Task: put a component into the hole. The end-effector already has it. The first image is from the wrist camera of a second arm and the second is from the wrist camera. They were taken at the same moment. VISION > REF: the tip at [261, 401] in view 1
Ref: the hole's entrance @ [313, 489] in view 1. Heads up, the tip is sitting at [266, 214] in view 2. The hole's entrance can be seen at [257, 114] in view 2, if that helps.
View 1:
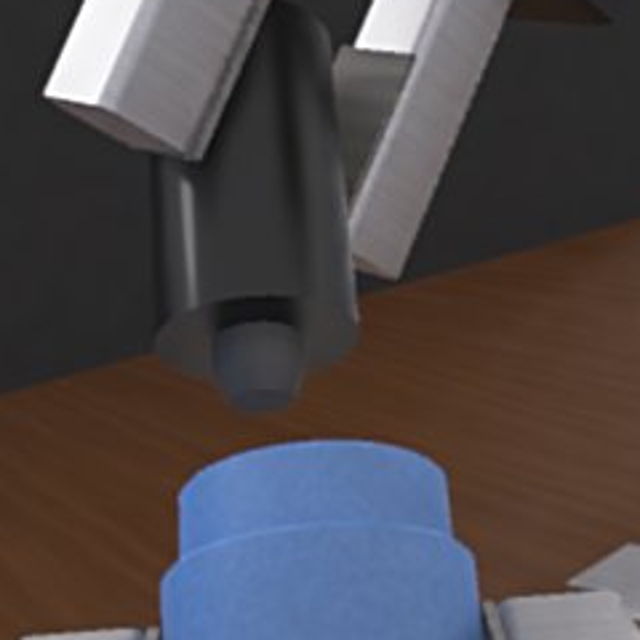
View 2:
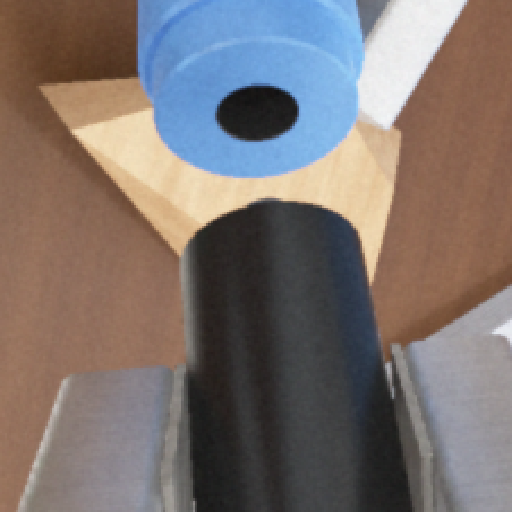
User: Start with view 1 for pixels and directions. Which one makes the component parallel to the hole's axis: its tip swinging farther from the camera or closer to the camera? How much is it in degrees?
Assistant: closer, 1.3 deg

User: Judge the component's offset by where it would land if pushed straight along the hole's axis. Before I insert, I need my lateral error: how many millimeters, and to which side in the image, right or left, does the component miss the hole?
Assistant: 3.9 mm, left

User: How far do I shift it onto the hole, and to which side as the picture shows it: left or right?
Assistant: 3.9 mm to the right

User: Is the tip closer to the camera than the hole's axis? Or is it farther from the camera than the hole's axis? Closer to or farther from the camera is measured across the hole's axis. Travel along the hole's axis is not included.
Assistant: farther

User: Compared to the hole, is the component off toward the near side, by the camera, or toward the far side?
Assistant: Toward the far side, 3.3 mm.

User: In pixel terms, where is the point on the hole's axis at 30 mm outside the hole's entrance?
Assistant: [292, 182]

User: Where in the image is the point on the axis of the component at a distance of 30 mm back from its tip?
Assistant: [243, 115]

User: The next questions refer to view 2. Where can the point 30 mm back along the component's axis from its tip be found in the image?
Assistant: [300, 485]

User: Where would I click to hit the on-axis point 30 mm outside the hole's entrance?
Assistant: [280, 358]

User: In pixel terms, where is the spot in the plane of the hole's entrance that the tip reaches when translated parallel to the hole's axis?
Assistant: [259, 146]

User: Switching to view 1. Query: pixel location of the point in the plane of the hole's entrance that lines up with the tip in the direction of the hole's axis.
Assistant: [266, 506]
